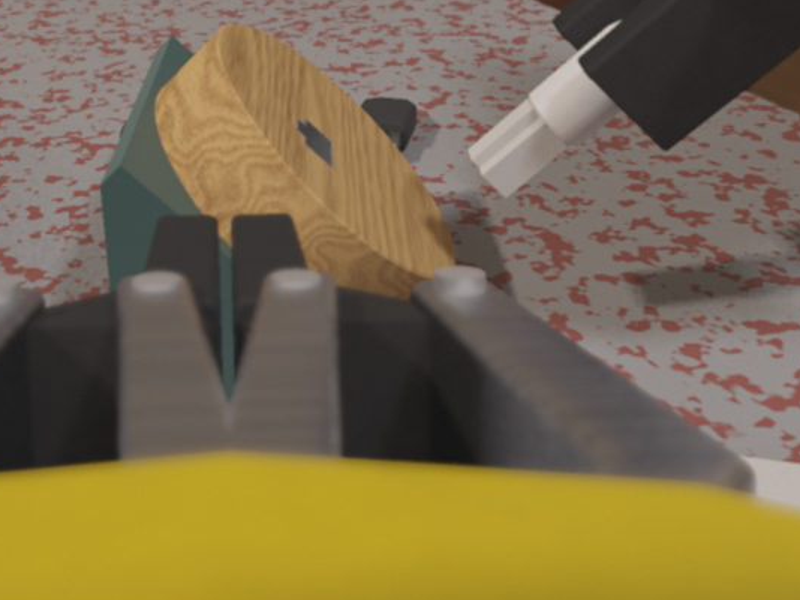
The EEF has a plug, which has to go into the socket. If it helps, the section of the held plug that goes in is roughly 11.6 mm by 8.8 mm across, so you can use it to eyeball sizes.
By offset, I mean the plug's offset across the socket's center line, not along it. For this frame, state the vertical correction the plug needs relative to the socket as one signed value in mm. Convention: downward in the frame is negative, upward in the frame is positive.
+25.8 mm
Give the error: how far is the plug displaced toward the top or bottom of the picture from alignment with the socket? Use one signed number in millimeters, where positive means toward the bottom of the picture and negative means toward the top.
+25.8 mm
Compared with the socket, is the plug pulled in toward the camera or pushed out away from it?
Pushed out
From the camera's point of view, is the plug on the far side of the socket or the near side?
The far side
